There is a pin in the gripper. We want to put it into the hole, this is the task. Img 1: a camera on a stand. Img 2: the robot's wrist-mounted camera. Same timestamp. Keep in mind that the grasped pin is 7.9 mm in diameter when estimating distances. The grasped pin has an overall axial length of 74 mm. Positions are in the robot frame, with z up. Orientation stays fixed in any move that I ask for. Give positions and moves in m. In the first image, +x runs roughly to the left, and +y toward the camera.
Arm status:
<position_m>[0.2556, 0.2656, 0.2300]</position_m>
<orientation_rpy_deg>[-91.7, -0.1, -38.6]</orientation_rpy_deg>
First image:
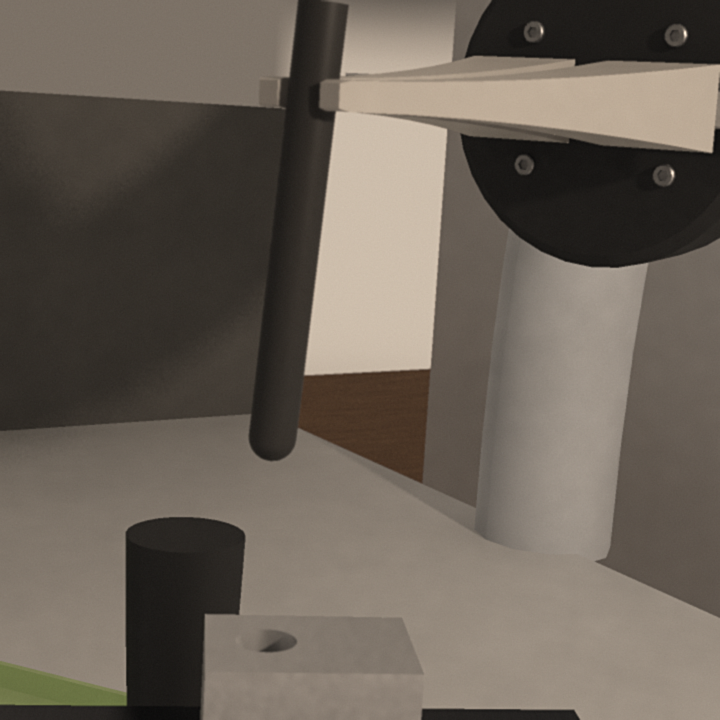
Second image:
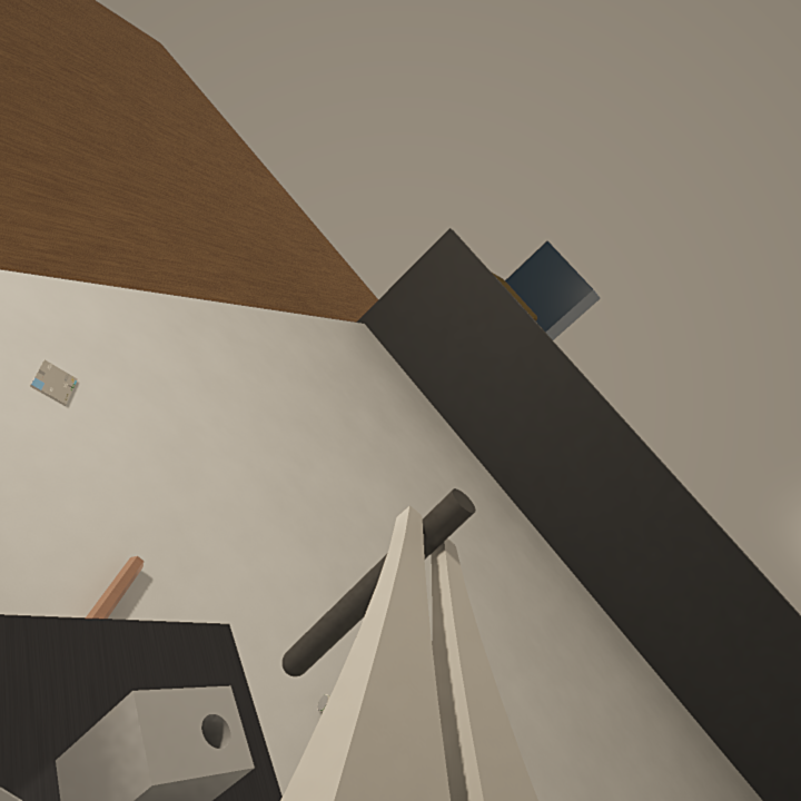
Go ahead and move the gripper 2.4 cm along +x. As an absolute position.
[0.2796, 0.2656, 0.2300]
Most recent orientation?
[-91.7, -0.1, -38.6]
